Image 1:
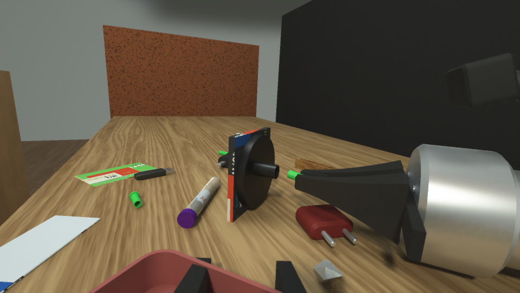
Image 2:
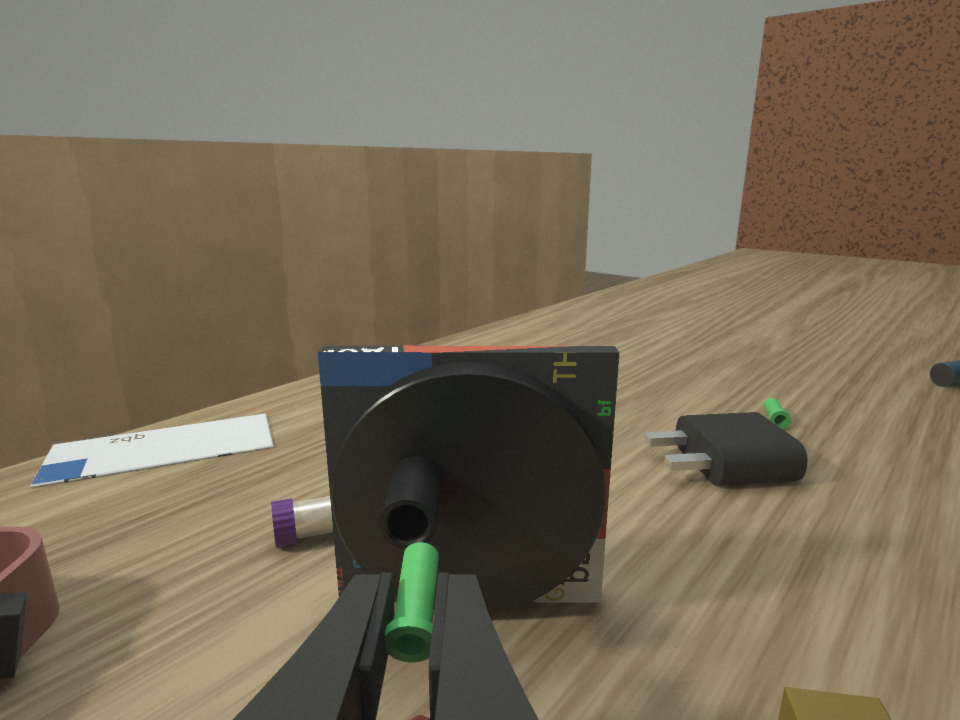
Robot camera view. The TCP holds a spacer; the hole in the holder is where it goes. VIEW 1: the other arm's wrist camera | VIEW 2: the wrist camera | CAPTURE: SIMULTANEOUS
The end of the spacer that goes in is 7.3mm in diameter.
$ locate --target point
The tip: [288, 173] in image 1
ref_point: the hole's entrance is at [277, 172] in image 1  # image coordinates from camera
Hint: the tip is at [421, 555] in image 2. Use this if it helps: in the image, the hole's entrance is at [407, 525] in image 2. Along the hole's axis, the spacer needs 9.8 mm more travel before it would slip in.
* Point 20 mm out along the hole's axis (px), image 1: [298, 176]

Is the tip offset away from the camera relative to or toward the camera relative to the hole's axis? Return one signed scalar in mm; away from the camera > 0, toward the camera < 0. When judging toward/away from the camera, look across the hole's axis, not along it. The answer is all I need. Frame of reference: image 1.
4

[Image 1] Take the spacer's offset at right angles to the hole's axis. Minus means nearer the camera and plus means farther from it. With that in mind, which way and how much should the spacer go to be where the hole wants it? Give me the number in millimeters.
-4 mm
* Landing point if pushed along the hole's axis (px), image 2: [425, 528]

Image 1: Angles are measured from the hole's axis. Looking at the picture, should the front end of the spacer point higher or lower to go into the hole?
lower

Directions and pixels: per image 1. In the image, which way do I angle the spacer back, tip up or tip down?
Tip down
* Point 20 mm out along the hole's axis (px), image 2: [395, 584]
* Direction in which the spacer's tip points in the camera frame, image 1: [-0.88, -0.30, 0.37]
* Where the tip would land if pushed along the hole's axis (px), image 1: [278, 171]
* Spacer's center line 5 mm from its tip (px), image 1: [293, 175]
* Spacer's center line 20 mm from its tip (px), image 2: [410, 638]
